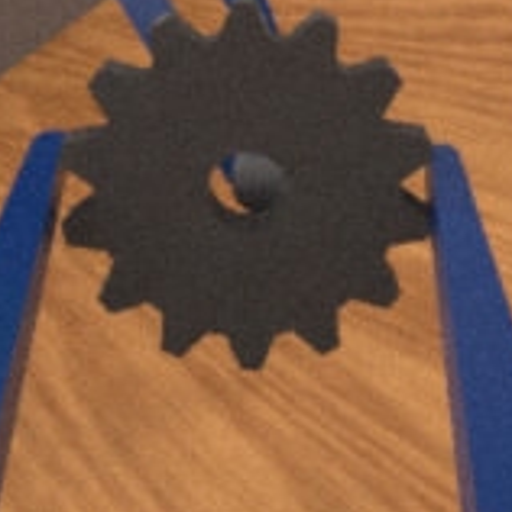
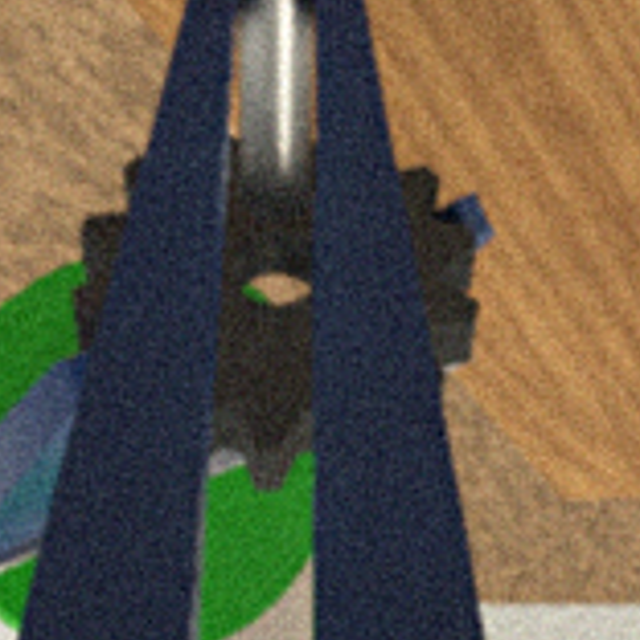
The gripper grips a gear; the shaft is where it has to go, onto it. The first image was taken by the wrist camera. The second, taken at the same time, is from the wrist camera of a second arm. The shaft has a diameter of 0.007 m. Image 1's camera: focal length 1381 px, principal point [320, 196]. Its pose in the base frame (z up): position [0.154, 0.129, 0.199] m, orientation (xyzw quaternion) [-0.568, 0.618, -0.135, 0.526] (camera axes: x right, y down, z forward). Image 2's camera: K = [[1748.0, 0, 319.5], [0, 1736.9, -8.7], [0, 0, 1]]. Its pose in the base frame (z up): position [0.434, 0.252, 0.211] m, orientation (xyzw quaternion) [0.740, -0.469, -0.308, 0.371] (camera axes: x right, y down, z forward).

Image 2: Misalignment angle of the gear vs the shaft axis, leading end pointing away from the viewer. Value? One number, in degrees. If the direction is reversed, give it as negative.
-0.8
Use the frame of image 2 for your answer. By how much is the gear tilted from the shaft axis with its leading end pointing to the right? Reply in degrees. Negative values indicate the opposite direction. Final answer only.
-0.2
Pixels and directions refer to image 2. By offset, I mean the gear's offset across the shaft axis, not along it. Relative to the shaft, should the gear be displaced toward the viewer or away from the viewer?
Away from the viewer
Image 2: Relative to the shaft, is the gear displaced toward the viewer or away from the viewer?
Toward the viewer
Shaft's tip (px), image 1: [260, 185]
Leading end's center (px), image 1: [248, 175]
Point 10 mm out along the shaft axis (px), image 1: [258, 205]
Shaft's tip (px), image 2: [275, 194]
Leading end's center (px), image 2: [276, 266]
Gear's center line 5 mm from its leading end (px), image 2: [276, 294]
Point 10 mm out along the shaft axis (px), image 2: [275, 254]
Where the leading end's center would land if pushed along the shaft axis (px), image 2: [277, 220]
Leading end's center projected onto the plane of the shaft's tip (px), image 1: [250, 161]
